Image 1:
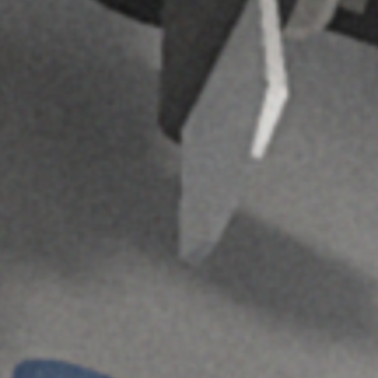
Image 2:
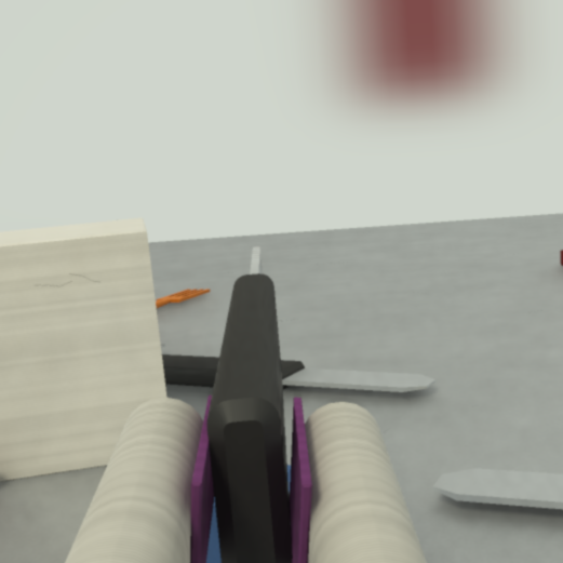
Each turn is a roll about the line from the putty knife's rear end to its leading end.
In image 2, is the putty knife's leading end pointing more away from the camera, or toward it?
away
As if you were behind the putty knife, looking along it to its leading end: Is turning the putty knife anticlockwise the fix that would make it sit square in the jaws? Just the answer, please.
no
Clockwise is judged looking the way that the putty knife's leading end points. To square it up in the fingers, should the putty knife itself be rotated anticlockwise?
no
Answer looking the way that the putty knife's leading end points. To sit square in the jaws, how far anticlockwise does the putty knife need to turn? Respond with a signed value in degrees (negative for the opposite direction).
-7
